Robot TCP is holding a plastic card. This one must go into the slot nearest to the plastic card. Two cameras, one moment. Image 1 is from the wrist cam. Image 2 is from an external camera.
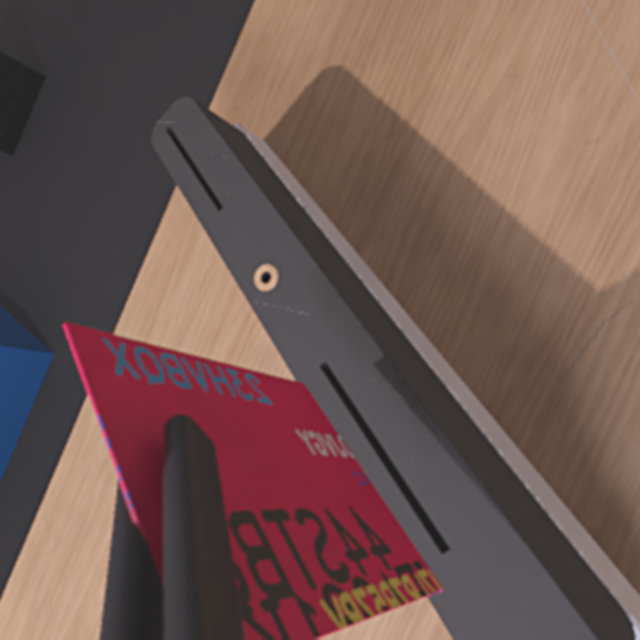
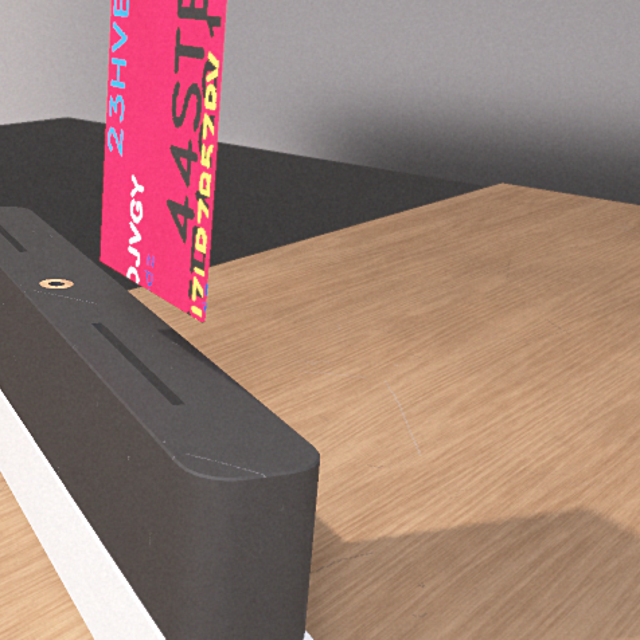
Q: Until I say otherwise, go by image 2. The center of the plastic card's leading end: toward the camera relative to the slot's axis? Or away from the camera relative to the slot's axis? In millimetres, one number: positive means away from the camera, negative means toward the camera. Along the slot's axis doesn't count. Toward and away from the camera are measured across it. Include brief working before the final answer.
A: Image 2: tip at (147,289), slot at (134,360)
Image 1: tip at (363,473), slot at (377,447)
Let g be the gap along the axis, d the offset away from image 2's camera, and s the offset to the right in image 2
s ≈ 2.5 mm
In image 2 it looks 15.6 mm out along the axis: 0.94 g + 0.34 d = 15.6
In image 1 it looks 6.2 mm across the axis (down is positive): -0.99 d - 0.16 s = 6.2
Solving: g = 19.0 mm, d = -6.7 mm
Answer: -6.7
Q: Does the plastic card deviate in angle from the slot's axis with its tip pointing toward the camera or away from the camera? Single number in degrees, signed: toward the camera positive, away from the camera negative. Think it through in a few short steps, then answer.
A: If it were straight, the plastic card would be seen about 74° from end-on
It's seen about 76° from end-on
Its back end leans 76 - 74 = 2° away from the camera, so its tip points toward the camera
Answer: 2
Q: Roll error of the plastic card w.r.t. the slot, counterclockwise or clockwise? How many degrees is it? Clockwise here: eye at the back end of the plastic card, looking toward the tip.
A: Counterclockwise, 3°
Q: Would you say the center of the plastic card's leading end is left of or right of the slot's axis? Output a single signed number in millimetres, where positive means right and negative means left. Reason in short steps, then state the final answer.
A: Tip at (147,289), slot at (134,360)
Gap along the axis ≈ 19.0 mm
Pushed straight in, it lands at (144,370)
Its miss has a component of 11.2 px right
Scale that way ≈ 4.43 px/mm
Offset = 11.2 / 4.43 = 2.5 mm
Answer: 2.5
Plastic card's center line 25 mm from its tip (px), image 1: (316,472)
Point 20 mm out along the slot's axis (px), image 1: (345,447)
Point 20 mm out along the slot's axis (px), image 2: (136,276)
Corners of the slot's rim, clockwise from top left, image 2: (91,323), (101,322), (185,404), (173,405)
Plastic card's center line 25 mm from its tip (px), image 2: (153,175)
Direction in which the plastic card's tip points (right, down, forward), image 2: [-0.05, 0.96, 0.27]
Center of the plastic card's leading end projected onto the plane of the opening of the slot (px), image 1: (393,471)
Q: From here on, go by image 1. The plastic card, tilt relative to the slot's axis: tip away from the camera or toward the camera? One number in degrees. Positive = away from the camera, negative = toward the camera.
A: 1
